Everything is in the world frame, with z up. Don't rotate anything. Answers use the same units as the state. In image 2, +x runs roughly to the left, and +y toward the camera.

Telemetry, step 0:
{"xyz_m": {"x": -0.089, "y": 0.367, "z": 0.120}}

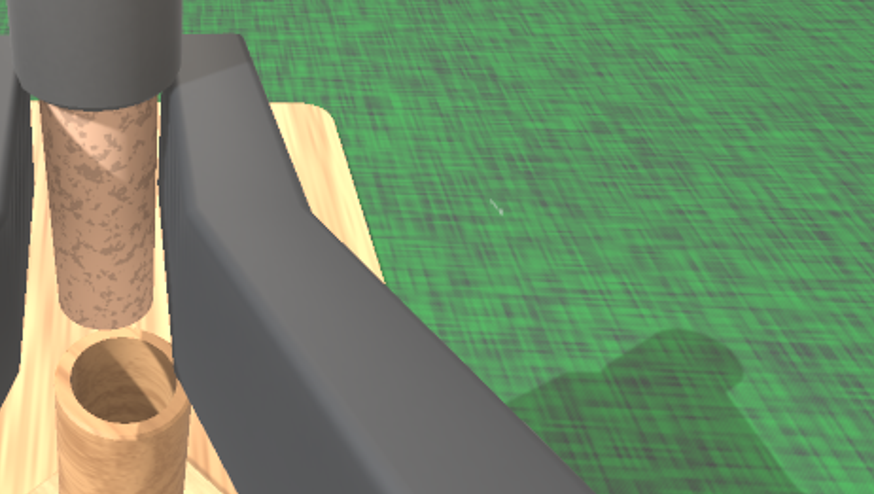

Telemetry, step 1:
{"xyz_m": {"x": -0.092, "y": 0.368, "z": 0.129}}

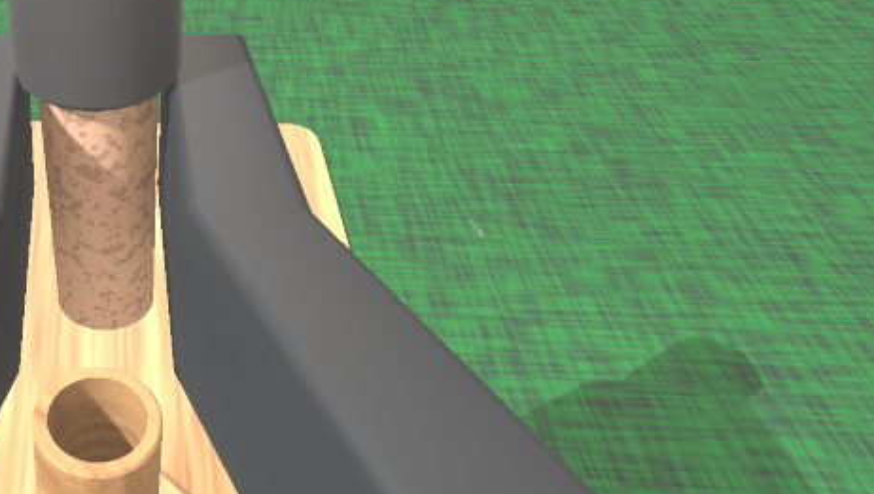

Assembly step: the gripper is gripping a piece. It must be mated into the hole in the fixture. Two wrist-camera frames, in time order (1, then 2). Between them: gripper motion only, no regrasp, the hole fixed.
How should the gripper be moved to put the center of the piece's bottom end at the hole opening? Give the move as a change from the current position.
{"x": 0.001, "y": 0.001, "z": -0.021}
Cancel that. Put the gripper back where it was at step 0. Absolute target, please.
{"x": -0.089, "y": 0.367, "z": 0.120}
